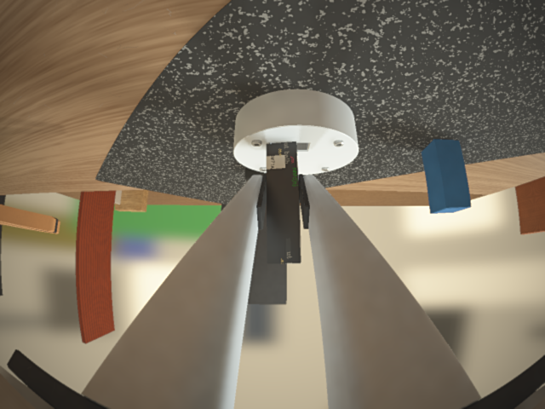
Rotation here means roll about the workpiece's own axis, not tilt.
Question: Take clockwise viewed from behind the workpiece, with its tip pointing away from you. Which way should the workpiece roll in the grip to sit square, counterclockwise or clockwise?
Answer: Clockwise
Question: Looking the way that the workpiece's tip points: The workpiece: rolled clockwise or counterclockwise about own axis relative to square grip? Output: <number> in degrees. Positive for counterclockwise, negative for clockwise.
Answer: +8
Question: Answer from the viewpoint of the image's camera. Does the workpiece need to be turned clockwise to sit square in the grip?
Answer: Yes
